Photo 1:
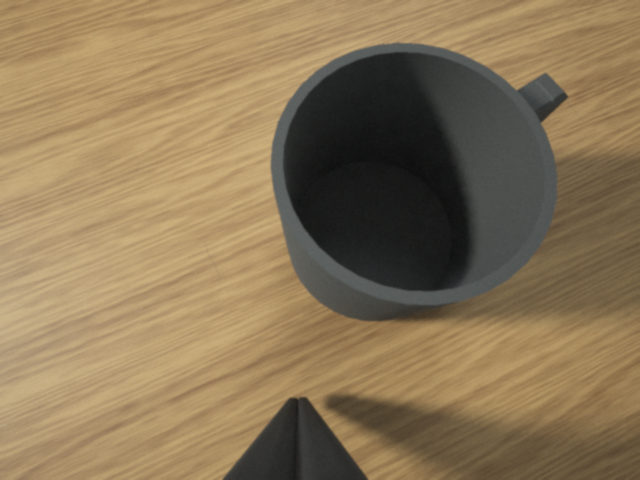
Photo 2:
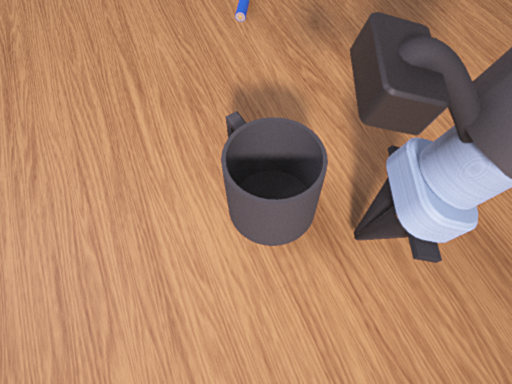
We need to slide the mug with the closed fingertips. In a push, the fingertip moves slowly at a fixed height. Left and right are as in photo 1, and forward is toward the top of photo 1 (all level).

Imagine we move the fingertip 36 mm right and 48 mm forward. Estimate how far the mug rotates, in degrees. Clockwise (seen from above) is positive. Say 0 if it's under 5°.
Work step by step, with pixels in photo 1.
The push goes from (298, 402) to (382, 285).
In photo 1, it goes mostly up.
The center of mass is at (395, 206). Projected to the push's height, it's at (384, 223).
The push's line passes right of the center of mass.
Pushing up, right of the center of mass, turns it counterclockwise.
Answer: -9

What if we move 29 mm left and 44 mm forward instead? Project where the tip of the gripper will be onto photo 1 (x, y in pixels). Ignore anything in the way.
(233, 294)

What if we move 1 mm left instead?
(294, 402)

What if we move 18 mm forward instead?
(298, 356)
